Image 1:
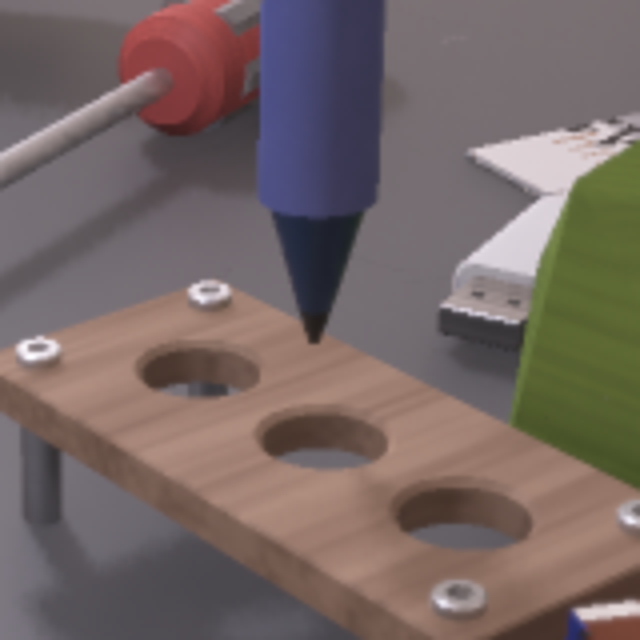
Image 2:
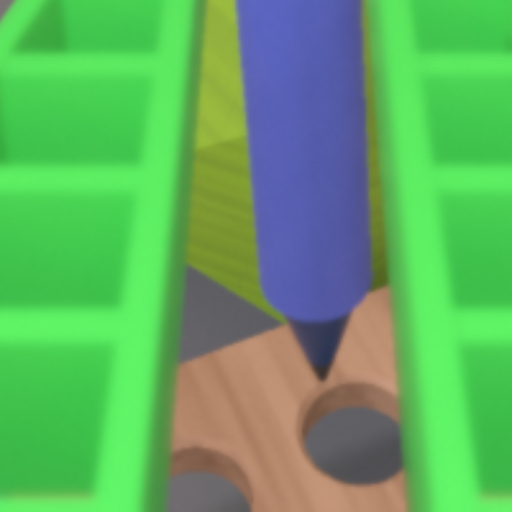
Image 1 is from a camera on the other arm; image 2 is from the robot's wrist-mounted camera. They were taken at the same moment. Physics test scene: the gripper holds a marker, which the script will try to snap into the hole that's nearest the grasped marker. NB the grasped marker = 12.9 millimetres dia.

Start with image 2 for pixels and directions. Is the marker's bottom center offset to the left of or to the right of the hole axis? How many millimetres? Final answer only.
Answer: left, 4.7 mm
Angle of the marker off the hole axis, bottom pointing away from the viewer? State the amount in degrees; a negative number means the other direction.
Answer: 0.0
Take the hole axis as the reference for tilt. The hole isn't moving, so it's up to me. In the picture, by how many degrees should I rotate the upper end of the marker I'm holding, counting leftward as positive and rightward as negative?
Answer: -3.1°
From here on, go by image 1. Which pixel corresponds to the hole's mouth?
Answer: (325, 435)
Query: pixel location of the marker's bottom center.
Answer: (314, 342)
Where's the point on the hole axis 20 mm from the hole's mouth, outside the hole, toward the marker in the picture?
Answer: (332, 271)
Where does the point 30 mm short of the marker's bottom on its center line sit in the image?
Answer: (321, 78)
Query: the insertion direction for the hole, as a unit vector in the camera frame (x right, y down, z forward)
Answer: [0.04, 0.85, 0.52]
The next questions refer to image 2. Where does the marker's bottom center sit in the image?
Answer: (322, 376)
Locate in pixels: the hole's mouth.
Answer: (359, 427)
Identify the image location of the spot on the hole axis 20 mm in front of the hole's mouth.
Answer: (363, 312)
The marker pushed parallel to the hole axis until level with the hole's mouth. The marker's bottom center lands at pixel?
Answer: (321, 428)
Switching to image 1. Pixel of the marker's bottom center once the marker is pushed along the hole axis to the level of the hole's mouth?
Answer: (310, 417)
